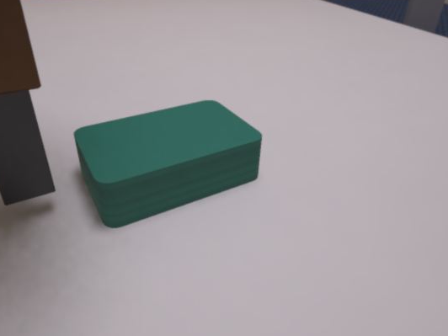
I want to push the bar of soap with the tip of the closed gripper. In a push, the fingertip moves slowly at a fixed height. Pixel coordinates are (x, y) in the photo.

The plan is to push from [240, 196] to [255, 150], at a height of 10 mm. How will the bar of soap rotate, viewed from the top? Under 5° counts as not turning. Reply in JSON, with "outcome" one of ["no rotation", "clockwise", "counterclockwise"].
{"outcome": "counterclockwise"}
